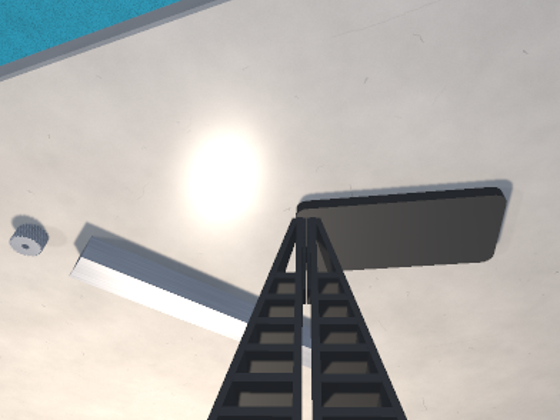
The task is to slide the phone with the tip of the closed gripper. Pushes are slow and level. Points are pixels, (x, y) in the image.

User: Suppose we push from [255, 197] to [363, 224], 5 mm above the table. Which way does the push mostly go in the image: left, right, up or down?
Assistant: right

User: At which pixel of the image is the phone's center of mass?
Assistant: [397, 232]

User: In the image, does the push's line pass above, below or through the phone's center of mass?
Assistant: Through it

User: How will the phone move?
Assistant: It slides along with almost no turn.
